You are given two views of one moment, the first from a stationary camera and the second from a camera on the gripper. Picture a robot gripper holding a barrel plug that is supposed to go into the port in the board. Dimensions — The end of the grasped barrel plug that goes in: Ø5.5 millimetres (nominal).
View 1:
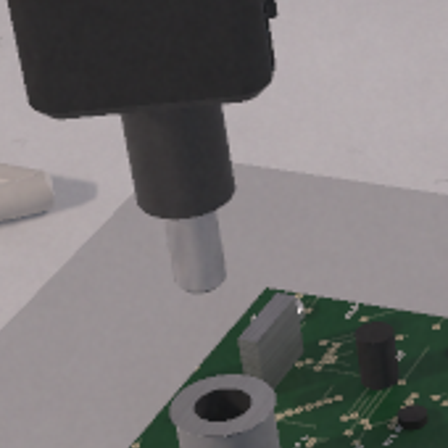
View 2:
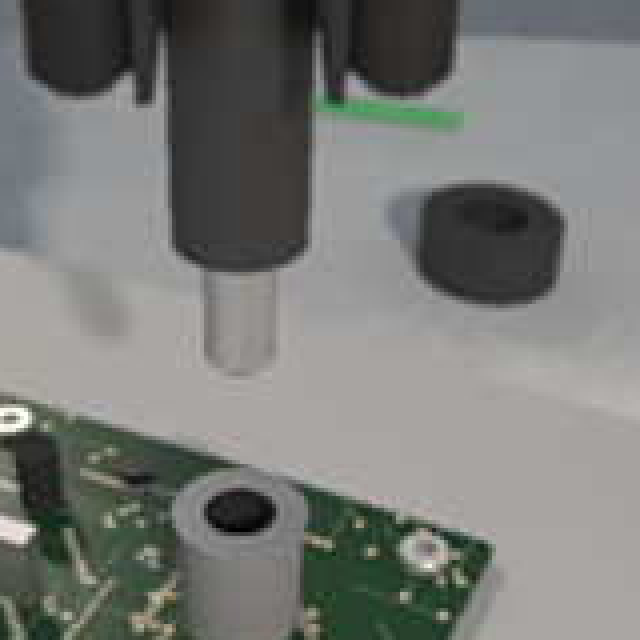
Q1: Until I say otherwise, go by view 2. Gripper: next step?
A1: It's lined up and straight, so slide it straight in.
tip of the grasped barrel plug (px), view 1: [201, 283]
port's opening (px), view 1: [222, 405]
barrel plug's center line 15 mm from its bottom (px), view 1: [180, 159]
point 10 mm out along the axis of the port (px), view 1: [209, 327]
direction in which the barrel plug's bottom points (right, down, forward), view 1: [0.07, 0.81, 0.58]
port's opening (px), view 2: [240, 512]
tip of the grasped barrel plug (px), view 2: [240, 361]
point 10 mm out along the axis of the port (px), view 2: [240, 417]
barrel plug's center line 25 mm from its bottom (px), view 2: [240, 60]
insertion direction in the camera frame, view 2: [0.00, 0.69, 0.73]
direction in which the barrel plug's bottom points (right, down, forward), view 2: [0.00, 0.69, 0.73]
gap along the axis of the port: 15.5 mm
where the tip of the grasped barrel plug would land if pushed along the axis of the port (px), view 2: [240, 512]
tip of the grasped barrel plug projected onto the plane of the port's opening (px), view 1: [222, 405]
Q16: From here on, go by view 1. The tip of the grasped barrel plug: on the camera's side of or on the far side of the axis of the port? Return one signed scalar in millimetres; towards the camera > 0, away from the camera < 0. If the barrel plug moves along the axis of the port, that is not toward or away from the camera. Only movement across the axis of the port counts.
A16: 0.0
